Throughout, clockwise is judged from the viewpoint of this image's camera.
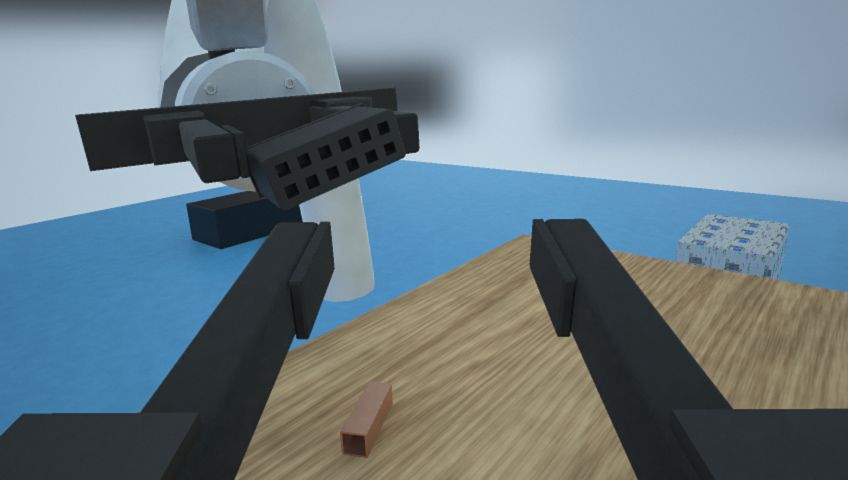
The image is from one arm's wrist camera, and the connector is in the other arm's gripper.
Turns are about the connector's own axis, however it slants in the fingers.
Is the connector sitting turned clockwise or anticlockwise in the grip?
anticlockwise
